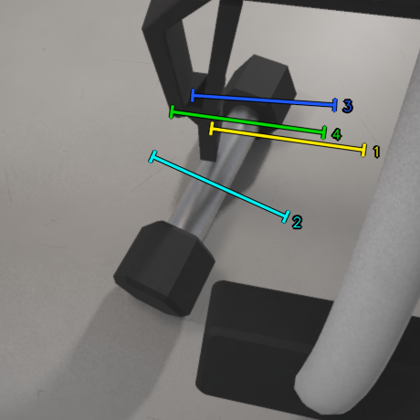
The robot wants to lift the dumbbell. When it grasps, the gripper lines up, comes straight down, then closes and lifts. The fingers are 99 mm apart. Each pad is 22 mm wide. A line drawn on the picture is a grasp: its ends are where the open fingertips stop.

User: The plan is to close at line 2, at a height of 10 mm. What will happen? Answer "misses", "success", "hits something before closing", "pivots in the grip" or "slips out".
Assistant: success
